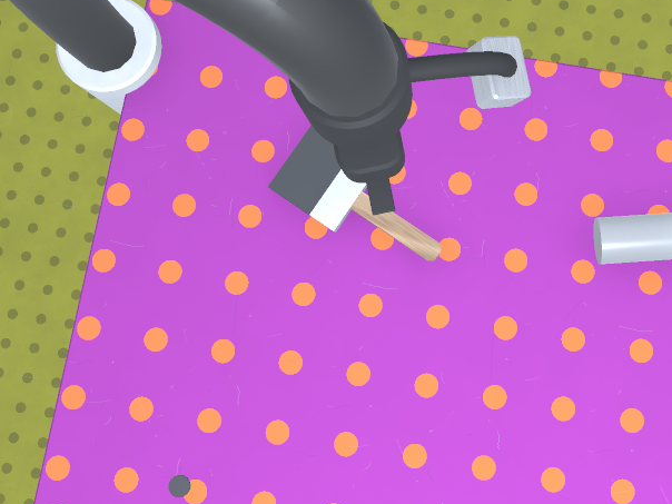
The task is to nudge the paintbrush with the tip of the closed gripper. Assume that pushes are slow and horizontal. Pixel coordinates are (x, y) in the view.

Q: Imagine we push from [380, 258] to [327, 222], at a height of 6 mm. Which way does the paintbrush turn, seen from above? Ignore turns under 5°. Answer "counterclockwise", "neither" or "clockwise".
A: clockwise
